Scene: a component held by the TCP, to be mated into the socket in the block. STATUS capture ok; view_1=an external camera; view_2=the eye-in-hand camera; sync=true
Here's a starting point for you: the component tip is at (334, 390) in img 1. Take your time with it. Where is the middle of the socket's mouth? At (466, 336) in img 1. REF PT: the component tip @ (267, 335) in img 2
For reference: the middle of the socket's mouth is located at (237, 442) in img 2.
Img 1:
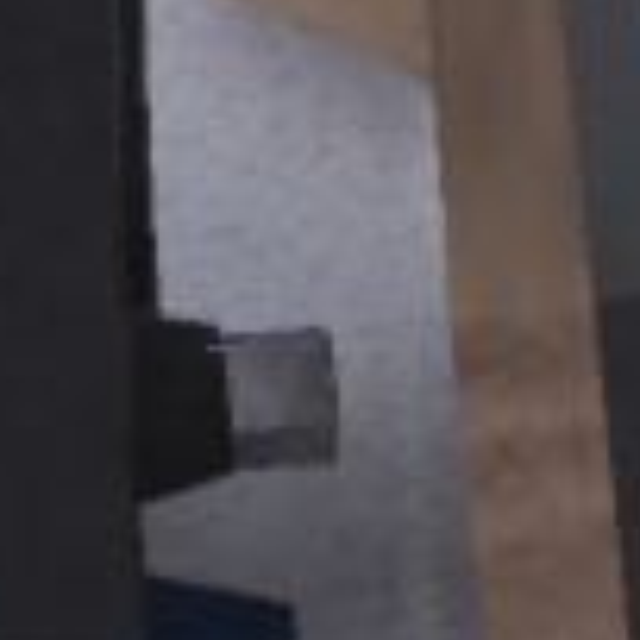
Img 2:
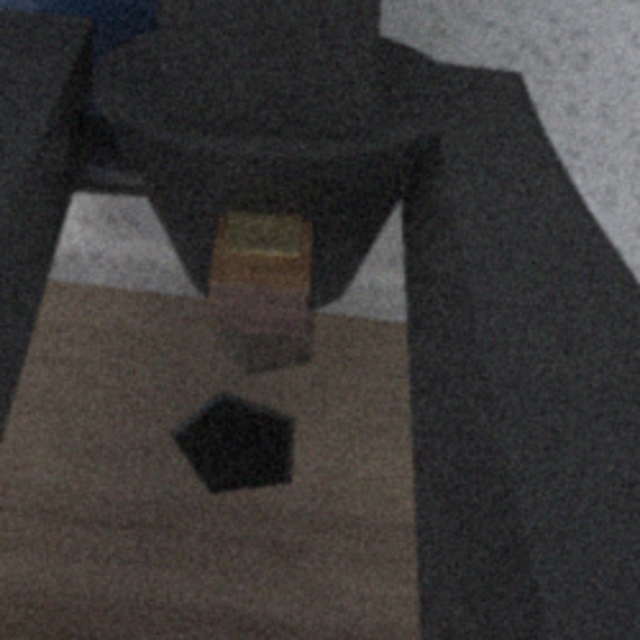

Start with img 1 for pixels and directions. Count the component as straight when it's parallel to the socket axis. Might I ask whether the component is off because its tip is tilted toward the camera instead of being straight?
No
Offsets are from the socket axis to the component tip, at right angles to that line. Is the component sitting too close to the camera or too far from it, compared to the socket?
Too far
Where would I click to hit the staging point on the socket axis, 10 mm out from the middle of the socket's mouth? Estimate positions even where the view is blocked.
(293, 355)
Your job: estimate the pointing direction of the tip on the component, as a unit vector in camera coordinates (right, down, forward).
[0.99, -0.08, 0.07]
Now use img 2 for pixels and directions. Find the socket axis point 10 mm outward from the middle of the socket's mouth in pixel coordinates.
(248, 343)
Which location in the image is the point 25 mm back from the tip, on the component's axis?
(271, 59)
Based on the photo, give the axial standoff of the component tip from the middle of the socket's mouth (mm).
8.0 mm
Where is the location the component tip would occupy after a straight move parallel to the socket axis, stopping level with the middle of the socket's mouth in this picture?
(258, 412)
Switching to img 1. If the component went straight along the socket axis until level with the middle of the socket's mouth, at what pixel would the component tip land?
(471, 375)
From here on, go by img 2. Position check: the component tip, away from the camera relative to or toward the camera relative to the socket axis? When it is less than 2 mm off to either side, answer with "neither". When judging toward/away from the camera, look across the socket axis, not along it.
Away
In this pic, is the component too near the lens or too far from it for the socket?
Too far
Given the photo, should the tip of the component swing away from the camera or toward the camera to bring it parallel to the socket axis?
Toward
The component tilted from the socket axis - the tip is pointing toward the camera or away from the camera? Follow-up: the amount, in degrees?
Away, 4°
